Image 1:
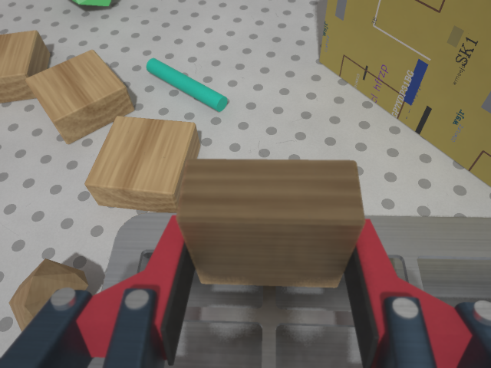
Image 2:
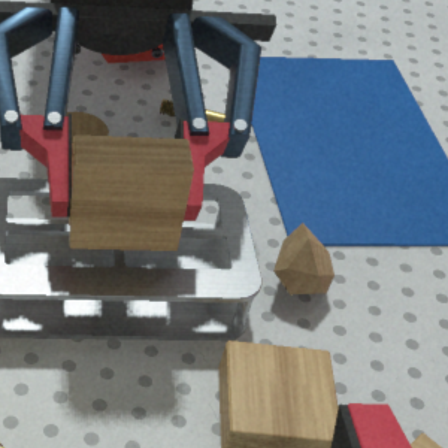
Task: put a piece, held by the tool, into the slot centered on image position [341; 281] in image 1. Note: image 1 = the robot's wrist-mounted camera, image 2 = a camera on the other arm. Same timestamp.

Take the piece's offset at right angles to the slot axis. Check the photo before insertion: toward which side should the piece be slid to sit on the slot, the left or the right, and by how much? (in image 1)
The right, 22.7 mm
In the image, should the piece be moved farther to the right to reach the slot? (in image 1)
Yes
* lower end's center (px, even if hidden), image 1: (268, 259)
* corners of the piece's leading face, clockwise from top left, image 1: (208, 234), (330, 237), (334, 285), (203, 282)
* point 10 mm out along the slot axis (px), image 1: (347, 268)
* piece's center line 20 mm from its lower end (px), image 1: (269, 227)
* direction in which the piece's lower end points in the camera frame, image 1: [0.04, 0.57, 0.82]
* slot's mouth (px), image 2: (59, 248)
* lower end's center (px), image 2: (122, 235)
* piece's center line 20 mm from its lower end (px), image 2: (127, 193)
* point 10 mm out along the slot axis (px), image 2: (60, 228)
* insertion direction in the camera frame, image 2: [-0.08, 0.63, 0.78]
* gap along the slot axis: 9.9 mm
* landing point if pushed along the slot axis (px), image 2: (120, 254)
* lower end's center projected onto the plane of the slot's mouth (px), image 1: (268, 271)
